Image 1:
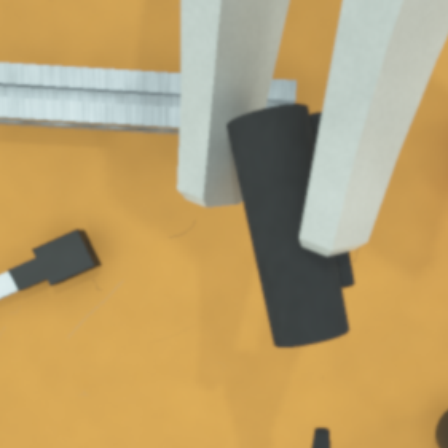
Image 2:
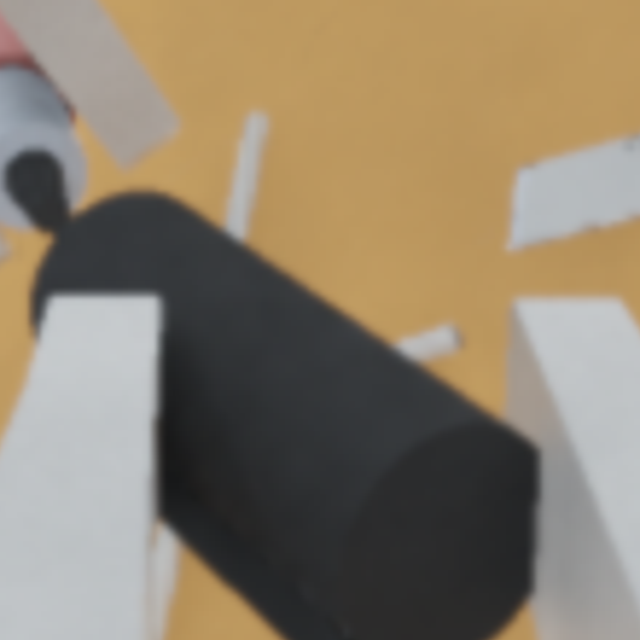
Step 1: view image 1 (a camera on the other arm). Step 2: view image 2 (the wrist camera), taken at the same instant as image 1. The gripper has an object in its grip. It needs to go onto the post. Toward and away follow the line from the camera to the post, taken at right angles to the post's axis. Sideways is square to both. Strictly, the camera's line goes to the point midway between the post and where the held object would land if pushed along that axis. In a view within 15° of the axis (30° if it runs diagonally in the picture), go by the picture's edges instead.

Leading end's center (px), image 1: [311, 338]
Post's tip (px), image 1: [322, 430]
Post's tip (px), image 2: [51, 217]
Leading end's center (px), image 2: [123, 287]
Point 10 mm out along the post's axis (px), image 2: [74, 267]
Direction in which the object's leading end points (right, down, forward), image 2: [-0.49, -0.23, 0.84]
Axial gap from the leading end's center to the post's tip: 19.5 mm
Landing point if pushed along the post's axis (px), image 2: [72, 186]
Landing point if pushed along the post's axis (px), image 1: [308, 432]

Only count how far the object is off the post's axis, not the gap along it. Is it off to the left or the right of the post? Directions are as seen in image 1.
left

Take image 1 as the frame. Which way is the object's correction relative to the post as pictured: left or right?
Right

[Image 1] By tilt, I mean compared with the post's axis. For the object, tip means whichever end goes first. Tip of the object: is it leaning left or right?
Right.

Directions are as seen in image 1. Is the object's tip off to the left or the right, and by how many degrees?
The right, 13.1°

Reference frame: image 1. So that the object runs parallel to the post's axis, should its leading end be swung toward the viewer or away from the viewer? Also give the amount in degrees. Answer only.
Away, 7.6°

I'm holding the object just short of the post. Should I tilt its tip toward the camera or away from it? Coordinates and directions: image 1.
Away from the camera.

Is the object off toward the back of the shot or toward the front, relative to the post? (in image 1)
Toward the front

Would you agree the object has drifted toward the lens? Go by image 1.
Yes
